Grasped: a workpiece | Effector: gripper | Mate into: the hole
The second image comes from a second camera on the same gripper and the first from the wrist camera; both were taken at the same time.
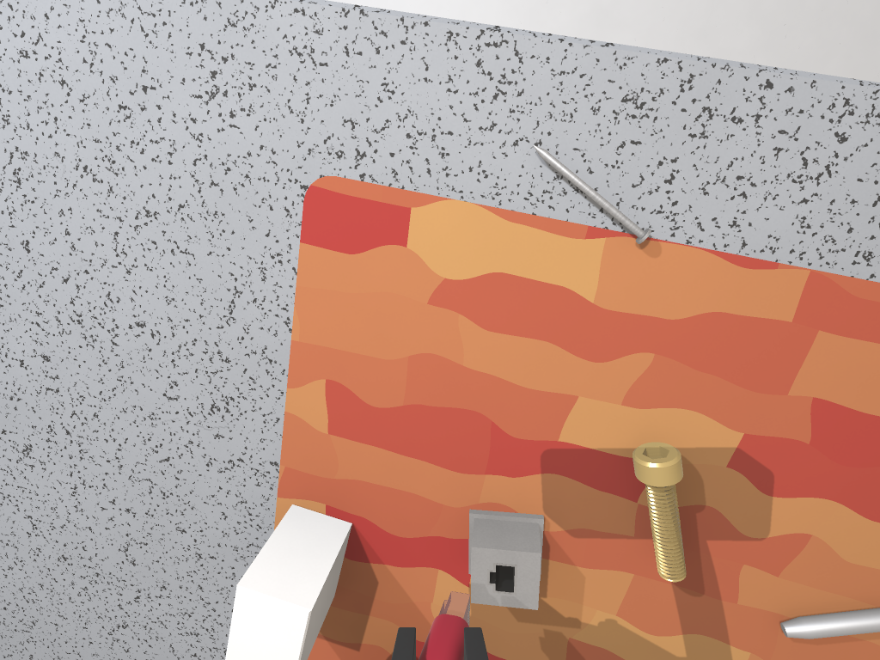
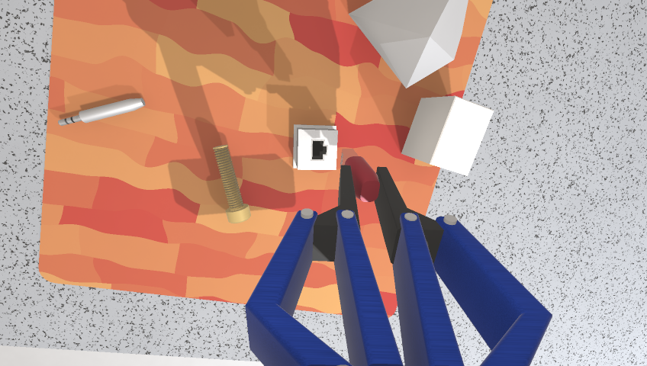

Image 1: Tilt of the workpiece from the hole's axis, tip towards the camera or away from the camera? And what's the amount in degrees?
15° away

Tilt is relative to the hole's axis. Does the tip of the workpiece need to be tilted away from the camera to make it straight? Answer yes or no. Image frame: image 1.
no

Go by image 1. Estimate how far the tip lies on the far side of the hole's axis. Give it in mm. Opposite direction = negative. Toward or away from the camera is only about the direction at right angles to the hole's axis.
-1

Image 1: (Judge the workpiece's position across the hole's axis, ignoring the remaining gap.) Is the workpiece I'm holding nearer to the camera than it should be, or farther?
It's nearer than it should be.

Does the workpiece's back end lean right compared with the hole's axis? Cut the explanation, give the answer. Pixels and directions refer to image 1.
no

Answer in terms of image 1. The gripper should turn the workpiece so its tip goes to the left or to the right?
So the tip goes to the left.

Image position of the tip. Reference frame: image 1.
(460, 609)

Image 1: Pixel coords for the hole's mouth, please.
(504, 578)

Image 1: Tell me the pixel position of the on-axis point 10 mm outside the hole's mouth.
(504, 601)

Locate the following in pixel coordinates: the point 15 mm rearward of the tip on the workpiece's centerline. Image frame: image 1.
(451, 638)

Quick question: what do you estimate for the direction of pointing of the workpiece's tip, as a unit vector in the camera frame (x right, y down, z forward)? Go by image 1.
[0.23, -0.02, 0.97]

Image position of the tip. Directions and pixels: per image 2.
(346, 157)

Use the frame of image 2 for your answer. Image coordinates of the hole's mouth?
(317, 150)

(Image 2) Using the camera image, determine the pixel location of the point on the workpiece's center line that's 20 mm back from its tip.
(356, 172)

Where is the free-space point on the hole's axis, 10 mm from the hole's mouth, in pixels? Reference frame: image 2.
(319, 152)

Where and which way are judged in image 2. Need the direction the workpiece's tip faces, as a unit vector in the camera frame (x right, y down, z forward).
[-0.23, -0.47, 0.85]

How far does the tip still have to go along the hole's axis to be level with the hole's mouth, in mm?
17 mm

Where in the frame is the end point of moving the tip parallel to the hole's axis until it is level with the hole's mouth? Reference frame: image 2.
(340, 153)

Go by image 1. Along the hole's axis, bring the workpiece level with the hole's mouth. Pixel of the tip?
(464, 571)

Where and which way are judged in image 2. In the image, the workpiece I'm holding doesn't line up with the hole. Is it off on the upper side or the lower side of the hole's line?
lower

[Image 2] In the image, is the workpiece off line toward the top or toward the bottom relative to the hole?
Toward the bottom
